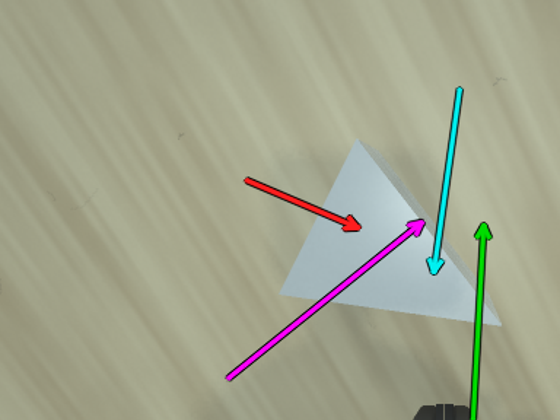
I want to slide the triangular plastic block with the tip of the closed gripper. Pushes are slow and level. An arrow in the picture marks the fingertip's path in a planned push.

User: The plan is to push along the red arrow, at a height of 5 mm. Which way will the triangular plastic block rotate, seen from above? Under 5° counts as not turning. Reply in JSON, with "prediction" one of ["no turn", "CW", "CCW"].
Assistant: {"prediction": "no turn"}
